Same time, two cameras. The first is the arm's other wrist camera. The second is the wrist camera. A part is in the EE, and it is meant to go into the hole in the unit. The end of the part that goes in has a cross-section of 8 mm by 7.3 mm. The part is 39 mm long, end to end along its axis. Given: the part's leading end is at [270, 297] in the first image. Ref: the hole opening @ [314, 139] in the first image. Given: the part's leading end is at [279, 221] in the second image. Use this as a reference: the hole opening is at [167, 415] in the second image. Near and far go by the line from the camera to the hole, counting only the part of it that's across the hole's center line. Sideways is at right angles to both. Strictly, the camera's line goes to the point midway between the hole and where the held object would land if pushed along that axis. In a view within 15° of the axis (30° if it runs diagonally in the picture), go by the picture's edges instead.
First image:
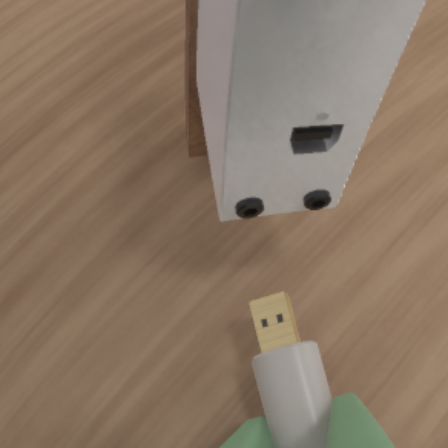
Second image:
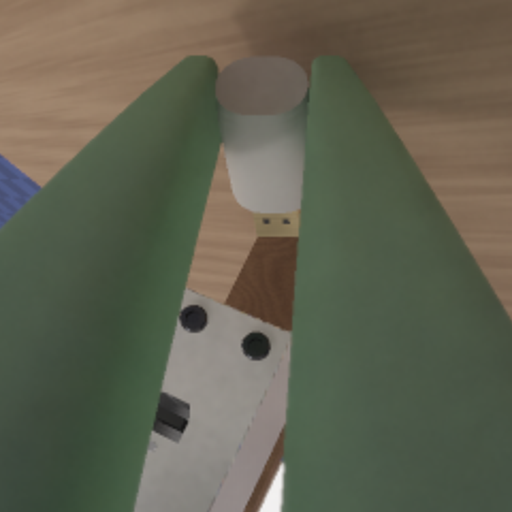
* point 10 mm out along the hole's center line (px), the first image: [327, 188]
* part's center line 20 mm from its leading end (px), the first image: [293, 385]
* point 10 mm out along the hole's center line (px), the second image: [155, 405]
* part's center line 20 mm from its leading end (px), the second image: [270, 158]
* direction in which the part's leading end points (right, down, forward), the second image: [0.01, 0.68, 0.73]
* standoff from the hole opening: 11.6 mm
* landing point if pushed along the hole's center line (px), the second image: [284, 244]
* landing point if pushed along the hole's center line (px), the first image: [260, 251]

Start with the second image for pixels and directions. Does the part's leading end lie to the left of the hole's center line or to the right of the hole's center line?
right

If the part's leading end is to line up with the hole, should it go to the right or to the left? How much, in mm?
left, 35.7 mm

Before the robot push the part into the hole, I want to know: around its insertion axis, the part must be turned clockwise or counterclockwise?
Clockwise

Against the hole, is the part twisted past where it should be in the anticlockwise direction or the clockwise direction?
anticlockwise

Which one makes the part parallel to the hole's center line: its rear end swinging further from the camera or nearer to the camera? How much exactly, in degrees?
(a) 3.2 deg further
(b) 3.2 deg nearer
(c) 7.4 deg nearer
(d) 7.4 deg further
c

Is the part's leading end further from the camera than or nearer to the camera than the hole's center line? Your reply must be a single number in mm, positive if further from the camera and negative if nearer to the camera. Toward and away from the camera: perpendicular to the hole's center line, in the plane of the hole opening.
21.3

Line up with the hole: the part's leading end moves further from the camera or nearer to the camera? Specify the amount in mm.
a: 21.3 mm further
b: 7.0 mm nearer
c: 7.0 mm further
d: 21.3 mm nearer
d
